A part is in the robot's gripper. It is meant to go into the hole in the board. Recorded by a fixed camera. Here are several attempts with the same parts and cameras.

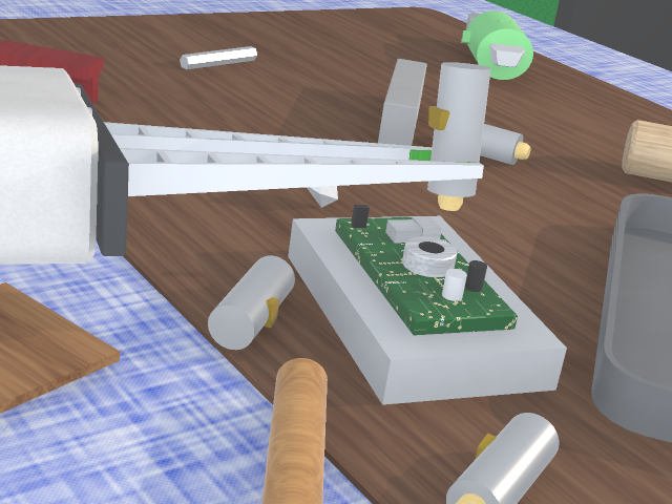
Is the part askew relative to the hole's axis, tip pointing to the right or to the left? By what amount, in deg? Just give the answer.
right, 4°
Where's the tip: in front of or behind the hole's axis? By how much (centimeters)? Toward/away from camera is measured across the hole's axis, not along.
in front, 0.57 cm
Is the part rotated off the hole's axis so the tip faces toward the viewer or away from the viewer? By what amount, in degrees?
toward, 9°
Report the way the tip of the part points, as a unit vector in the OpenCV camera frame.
[-0.09, 0.96, 0.28]
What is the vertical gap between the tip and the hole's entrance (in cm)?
1.76 cm

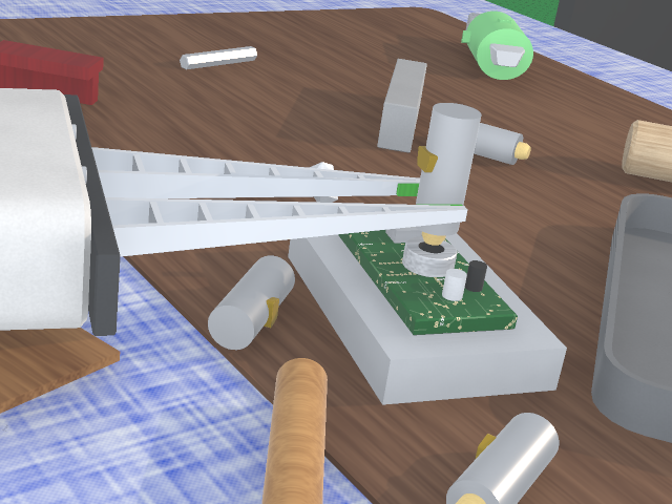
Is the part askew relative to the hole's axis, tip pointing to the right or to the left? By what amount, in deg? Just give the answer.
0°
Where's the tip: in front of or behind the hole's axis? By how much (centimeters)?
0.00 cm
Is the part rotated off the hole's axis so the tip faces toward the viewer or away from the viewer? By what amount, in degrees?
0°
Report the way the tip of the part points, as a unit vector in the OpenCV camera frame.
[-0.13, 0.89, 0.43]
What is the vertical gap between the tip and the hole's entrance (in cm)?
0.23 cm

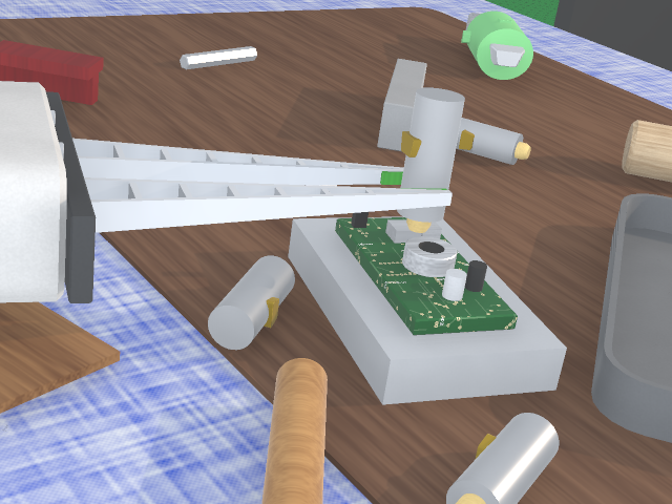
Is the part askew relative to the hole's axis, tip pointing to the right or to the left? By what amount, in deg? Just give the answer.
right, 1°
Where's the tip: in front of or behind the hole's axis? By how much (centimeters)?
in front, 0.31 cm
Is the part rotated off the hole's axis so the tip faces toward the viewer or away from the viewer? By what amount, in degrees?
toward, 2°
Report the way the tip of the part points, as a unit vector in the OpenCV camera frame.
[-0.13, 0.91, 0.39]
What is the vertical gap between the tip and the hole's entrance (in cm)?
0.70 cm

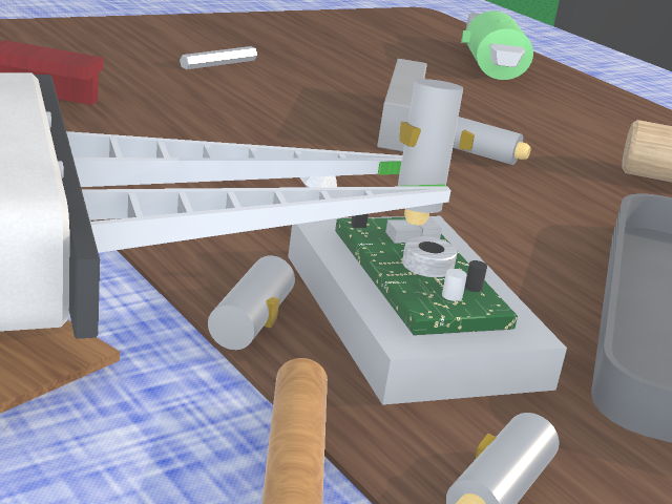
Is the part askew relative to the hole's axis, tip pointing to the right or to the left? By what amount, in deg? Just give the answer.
right, 1°
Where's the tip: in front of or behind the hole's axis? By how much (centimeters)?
in front, 0.36 cm
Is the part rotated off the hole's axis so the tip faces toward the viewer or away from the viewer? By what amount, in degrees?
toward, 7°
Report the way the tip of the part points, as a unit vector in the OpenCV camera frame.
[-0.14, 0.94, 0.32]
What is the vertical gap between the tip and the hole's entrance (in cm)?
0.97 cm

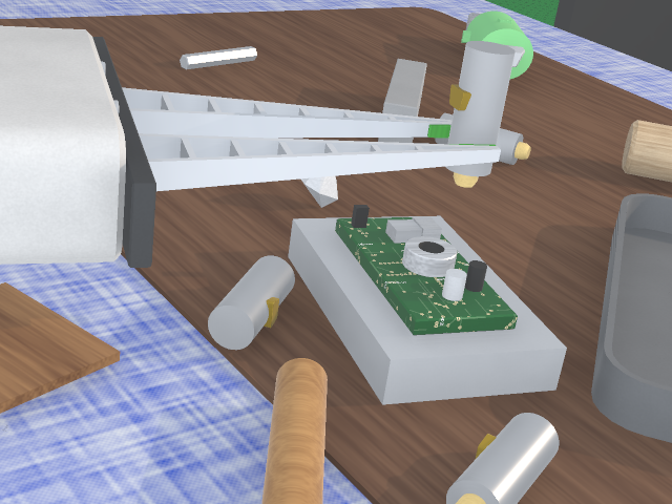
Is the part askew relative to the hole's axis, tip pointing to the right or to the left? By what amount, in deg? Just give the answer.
0°
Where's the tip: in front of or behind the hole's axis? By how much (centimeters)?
behind, 0.44 cm
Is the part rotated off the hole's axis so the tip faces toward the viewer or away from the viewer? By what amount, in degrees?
toward, 1°
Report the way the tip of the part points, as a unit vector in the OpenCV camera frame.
[-0.13, 0.90, 0.41]
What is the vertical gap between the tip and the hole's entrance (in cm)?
2.32 cm

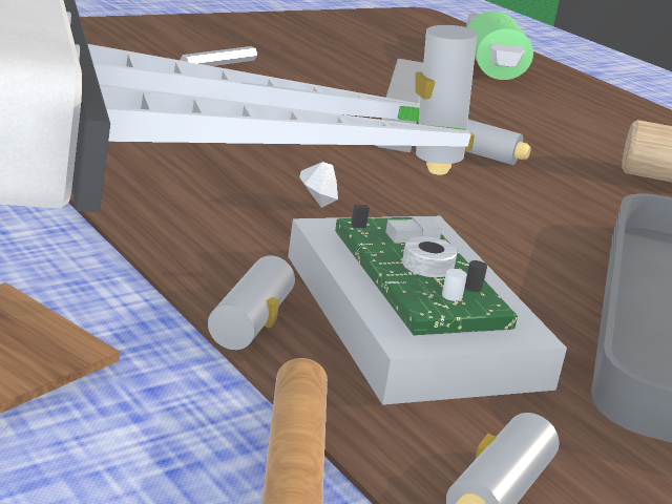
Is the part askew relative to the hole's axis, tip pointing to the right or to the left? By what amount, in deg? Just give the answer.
right, 5°
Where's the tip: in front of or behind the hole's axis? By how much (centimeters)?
in front, 0.11 cm
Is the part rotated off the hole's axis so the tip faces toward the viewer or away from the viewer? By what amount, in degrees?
away, 2°
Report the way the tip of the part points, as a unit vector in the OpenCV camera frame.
[-0.05, 0.89, 0.46]
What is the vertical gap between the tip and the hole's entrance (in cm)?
2.81 cm

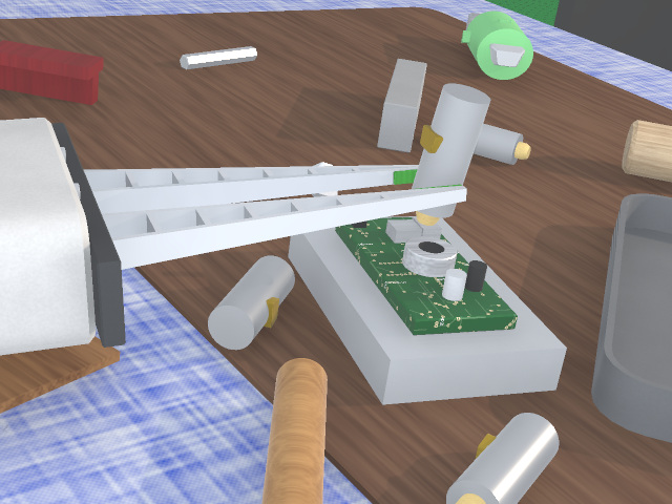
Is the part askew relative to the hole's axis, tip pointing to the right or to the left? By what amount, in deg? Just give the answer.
left, 7°
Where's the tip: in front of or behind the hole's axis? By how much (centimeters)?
in front, 0.08 cm
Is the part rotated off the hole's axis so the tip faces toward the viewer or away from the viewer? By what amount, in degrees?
away, 1°
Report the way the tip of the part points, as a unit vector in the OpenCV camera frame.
[-0.24, 0.86, 0.46]
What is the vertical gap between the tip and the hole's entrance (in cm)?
0.94 cm

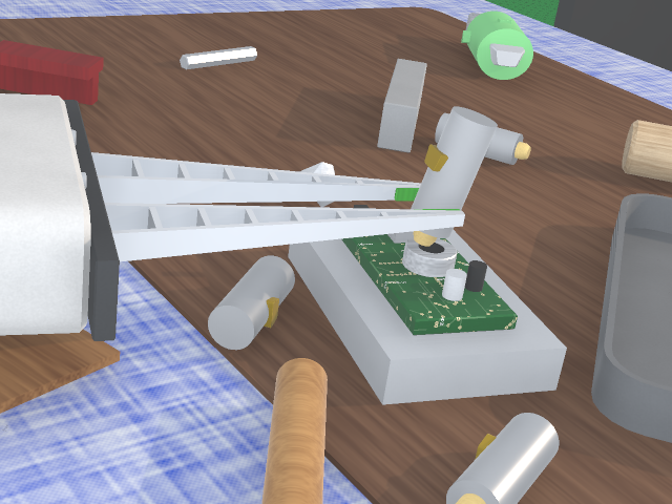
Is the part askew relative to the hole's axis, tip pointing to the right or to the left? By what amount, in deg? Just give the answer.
left, 12°
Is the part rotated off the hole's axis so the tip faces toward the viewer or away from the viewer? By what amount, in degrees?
toward, 5°
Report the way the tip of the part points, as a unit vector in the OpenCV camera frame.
[-0.34, 0.87, 0.36]
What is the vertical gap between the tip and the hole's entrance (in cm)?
0.14 cm
